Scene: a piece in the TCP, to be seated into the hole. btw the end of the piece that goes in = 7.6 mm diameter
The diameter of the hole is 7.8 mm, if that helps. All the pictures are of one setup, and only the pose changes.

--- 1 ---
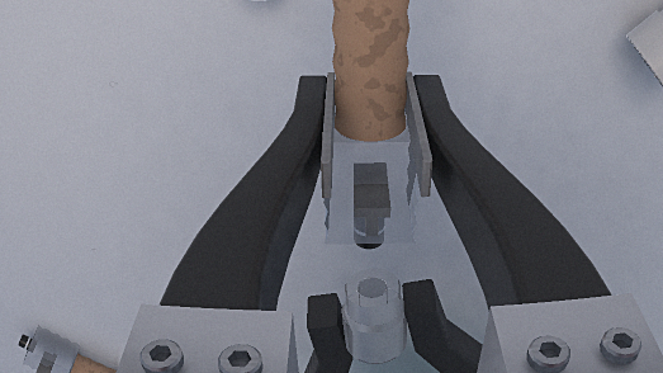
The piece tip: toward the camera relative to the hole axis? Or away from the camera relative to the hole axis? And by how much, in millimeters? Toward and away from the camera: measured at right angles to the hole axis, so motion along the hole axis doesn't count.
toward, 1.3 mm
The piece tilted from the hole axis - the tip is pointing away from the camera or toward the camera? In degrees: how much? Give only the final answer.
toward, 1.0°
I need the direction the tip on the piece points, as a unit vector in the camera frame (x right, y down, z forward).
[0.01, 0.91, 0.41]

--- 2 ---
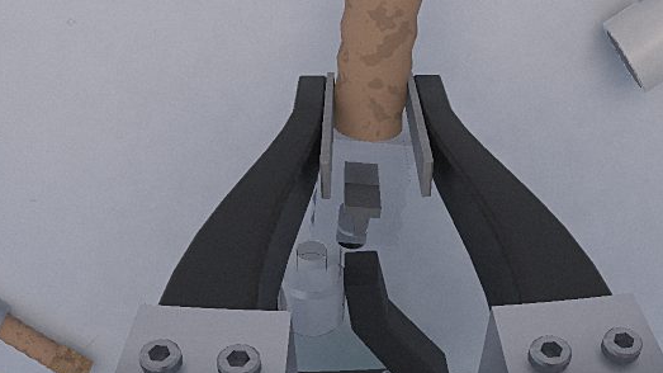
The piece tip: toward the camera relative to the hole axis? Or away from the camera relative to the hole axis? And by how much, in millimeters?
away, 0.9 mm
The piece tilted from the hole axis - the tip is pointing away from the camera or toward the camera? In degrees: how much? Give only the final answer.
toward, 0.2°
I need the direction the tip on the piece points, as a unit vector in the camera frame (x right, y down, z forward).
[-0.10, 0.91, 0.40]

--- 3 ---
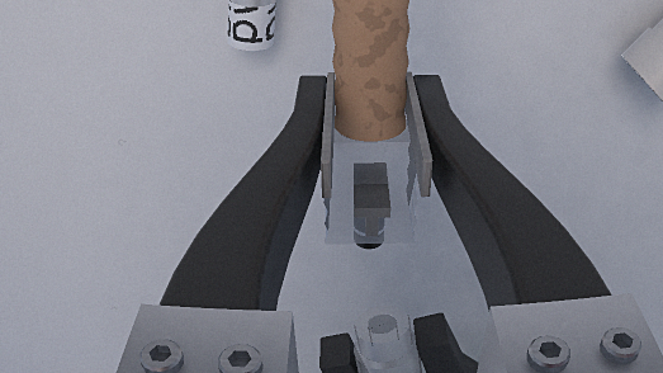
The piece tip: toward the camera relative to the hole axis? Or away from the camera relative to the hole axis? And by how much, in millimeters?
away, 3.0 mm
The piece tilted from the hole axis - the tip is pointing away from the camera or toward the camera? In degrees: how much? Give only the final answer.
away, 5.2°
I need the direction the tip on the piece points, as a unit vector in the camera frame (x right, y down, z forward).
[0.01, 0.91, 0.41]

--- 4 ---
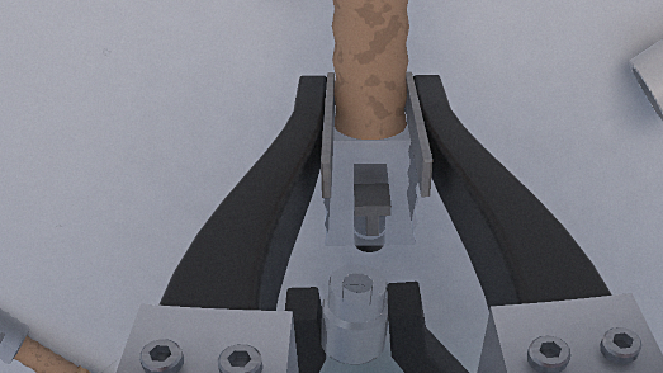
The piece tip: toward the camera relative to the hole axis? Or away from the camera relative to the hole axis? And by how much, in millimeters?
away, 0.2 mm
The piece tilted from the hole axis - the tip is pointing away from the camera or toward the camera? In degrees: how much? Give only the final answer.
toward, 0.4°
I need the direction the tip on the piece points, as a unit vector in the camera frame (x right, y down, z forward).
[0.01, 0.93, 0.37]

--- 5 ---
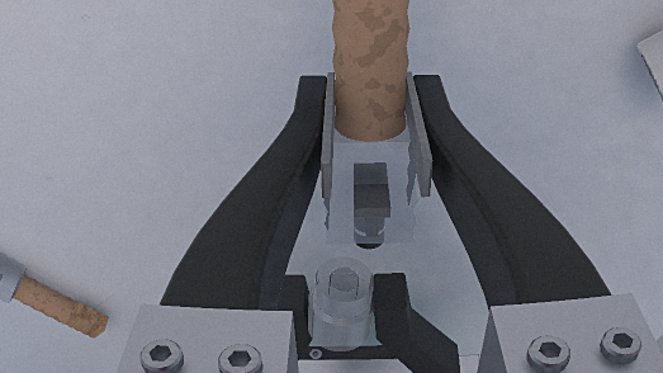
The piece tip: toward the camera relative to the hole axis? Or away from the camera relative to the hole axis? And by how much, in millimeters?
away, 3.7 mm
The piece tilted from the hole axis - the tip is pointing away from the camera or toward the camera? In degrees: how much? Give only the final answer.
toward, 9.2°
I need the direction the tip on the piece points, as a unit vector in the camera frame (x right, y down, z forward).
[0.01, 0.91, 0.41]

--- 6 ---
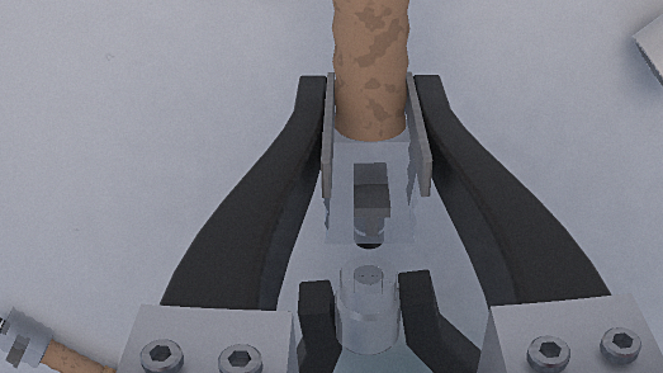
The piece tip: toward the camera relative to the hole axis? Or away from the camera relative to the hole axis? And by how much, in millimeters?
0.0 mm
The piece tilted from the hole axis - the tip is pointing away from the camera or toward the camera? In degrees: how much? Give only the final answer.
0.0°
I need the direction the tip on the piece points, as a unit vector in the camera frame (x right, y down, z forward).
[0.01, 0.91, 0.41]

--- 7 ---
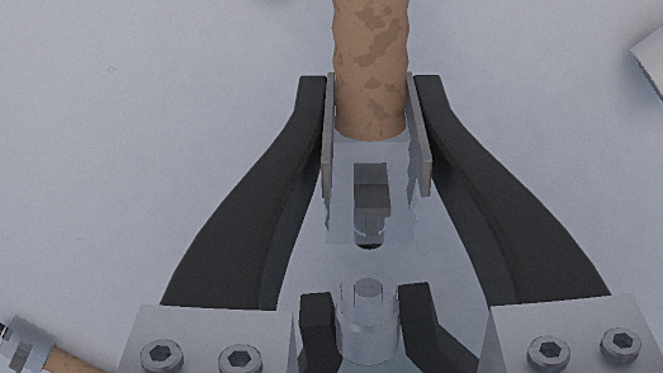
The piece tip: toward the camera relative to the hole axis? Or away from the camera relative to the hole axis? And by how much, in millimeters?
0.0 mm
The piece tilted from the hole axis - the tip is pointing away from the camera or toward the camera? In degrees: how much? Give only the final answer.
toward, 0.2°
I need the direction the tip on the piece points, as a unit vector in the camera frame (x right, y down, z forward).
[0.01, 0.91, 0.41]

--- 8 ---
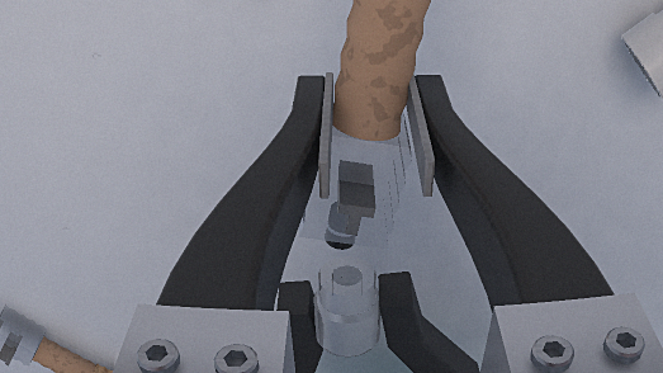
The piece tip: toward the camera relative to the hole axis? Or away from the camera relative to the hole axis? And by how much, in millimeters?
away, 0.1 mm
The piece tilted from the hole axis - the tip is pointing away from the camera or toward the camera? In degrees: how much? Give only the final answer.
toward, 1.4°
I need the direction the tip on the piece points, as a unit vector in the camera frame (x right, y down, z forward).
[-0.18, 0.91, 0.38]
